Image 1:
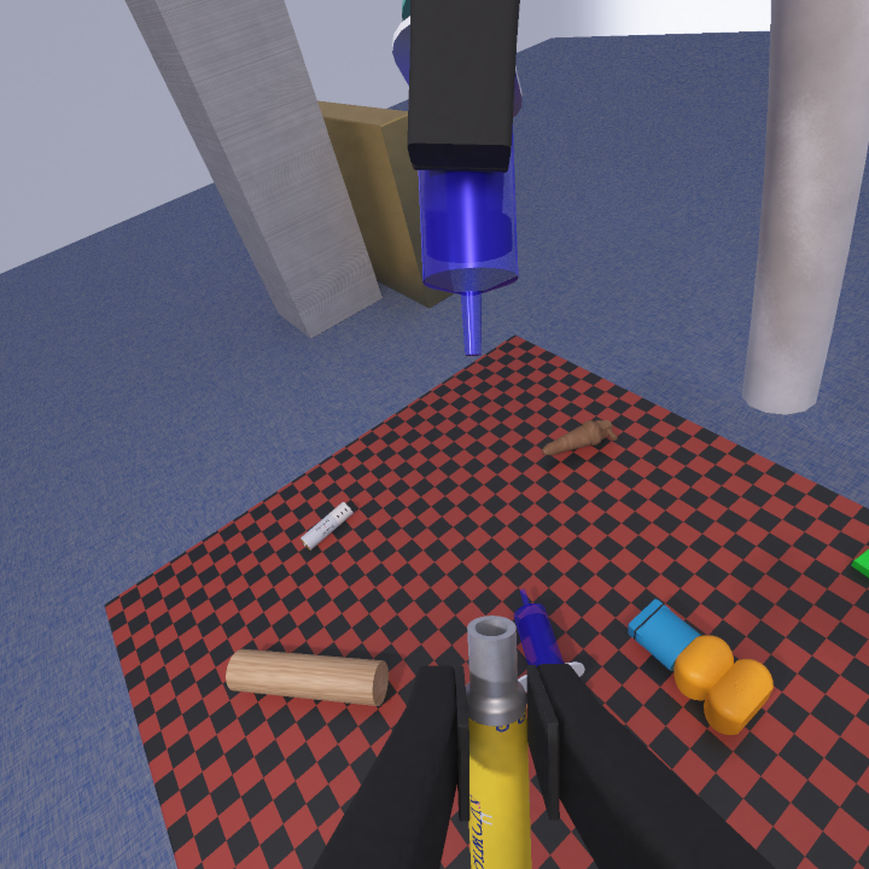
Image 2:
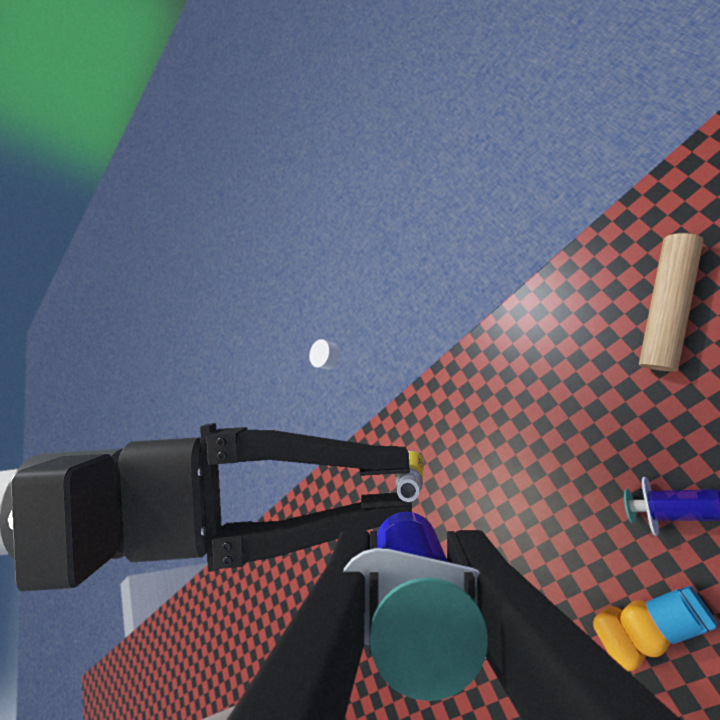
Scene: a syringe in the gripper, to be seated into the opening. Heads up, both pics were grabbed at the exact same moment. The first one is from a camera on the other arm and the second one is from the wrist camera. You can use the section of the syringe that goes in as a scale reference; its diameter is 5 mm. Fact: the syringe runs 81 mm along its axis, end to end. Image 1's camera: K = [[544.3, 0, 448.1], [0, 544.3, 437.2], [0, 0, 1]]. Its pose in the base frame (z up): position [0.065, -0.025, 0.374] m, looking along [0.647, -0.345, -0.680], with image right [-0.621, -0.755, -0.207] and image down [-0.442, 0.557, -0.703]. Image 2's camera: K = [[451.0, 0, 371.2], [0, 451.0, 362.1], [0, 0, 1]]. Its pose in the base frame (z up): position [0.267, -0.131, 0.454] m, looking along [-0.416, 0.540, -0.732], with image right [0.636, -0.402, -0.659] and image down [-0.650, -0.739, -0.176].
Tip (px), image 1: (473, 355)
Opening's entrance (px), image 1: (491, 627)
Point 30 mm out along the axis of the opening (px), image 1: (487, 515)
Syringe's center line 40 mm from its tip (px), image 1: (466, 185)
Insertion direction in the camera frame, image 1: [0.05, 0.99, 0.16]
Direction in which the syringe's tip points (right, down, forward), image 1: [0.04, 1.00, 0.04]
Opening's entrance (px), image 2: (408, 490)
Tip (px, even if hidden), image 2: (403, 527)
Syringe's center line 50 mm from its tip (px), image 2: (415, 581)
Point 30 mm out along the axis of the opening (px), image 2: (405, 504)
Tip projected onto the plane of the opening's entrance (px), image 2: (409, 487)
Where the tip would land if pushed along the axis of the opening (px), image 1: (484, 626)
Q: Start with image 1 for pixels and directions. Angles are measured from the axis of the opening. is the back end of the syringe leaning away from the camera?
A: yes
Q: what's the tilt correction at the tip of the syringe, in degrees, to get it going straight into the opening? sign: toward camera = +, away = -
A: -7°
